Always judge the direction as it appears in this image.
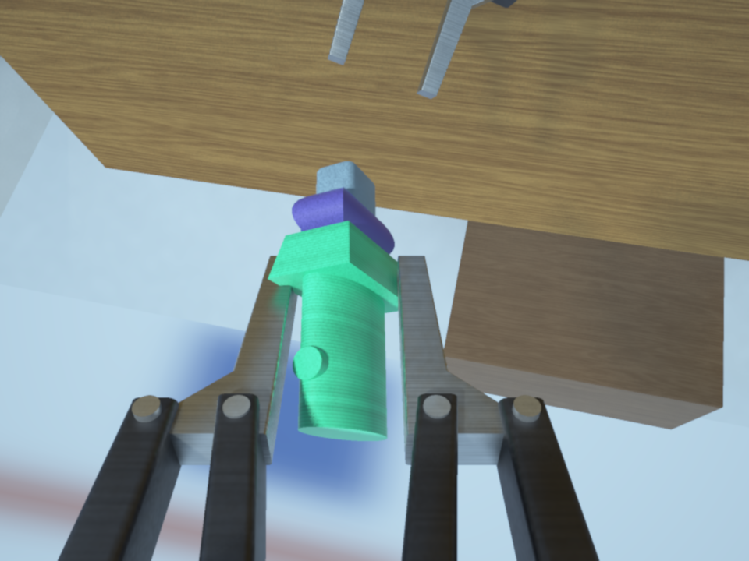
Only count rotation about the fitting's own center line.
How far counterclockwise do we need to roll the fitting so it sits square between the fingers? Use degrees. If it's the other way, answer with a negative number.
-26
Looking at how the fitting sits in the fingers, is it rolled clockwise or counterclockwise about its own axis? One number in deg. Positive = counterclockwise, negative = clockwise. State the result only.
26
